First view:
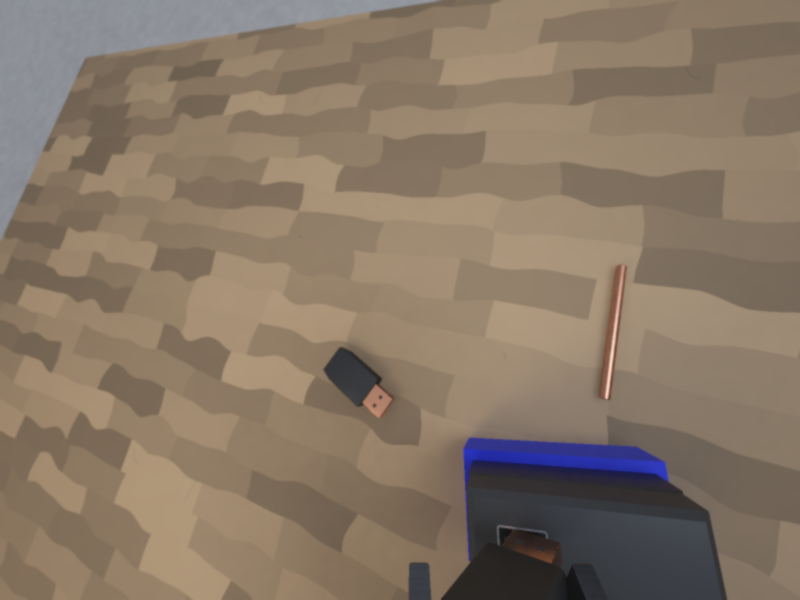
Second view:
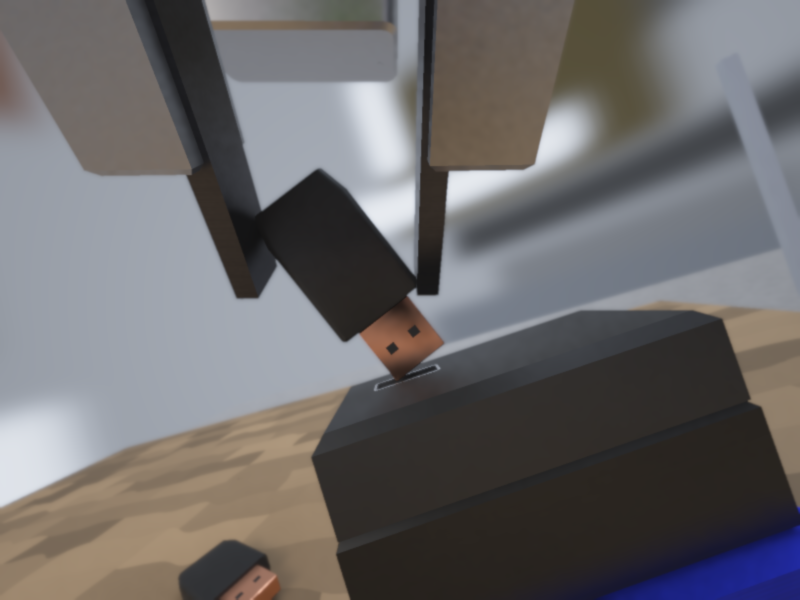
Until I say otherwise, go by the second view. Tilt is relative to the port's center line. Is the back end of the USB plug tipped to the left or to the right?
left
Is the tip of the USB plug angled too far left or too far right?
Too far right
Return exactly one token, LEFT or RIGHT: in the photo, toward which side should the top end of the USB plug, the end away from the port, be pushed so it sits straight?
RIGHT
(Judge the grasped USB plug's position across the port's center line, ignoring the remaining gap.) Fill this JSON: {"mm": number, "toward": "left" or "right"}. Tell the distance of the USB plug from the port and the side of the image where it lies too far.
{"mm": 4, "toward": "right"}
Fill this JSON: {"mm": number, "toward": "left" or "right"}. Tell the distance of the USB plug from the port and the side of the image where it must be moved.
{"mm": 4, "toward": "left"}
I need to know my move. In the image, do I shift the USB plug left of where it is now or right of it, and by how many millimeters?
Left of it, 4 mm
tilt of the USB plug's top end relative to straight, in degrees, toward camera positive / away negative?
+3°
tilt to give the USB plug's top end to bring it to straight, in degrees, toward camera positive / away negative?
-3°
